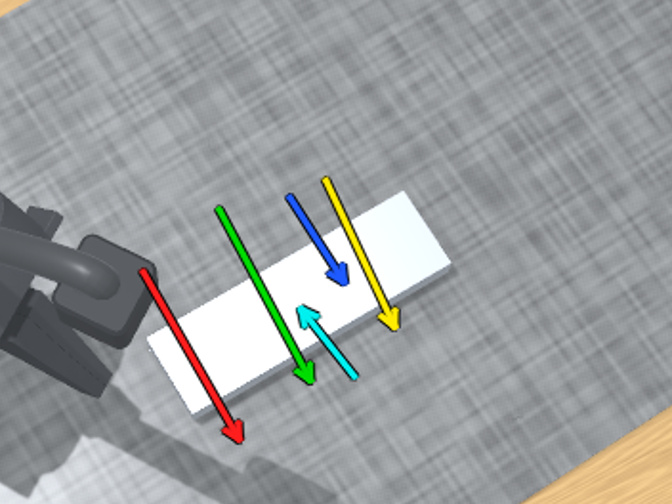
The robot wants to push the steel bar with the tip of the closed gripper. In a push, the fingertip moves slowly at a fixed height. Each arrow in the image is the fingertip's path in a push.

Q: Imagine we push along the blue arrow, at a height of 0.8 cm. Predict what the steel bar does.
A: It slides, and turns clockwise by about 20° (seen from above).

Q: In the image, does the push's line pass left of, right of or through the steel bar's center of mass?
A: Right of it

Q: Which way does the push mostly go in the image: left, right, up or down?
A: down

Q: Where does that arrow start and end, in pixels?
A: From [289, 197] to [344, 282]
